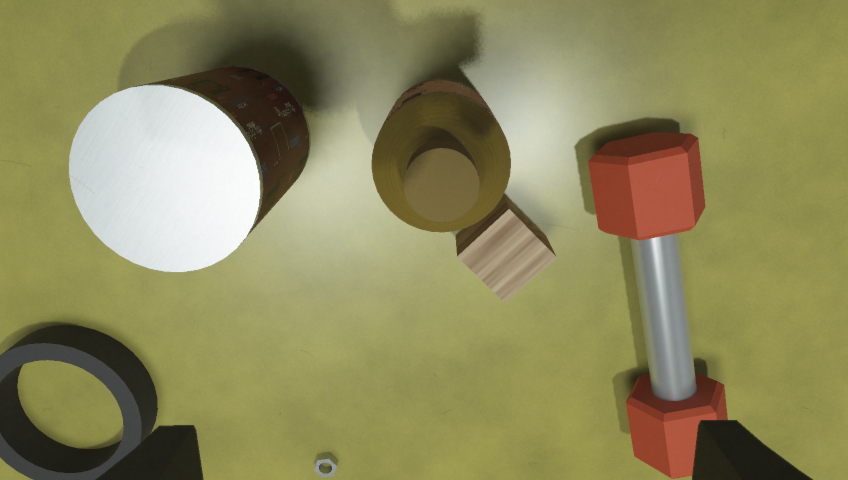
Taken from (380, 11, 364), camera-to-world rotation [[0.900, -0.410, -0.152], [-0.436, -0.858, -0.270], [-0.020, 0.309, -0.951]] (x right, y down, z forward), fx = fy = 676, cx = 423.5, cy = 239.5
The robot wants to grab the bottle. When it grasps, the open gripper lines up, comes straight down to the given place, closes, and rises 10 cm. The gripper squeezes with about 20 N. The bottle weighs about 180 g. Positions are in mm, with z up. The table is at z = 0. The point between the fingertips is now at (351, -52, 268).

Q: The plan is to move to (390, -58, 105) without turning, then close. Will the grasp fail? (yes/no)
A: yes
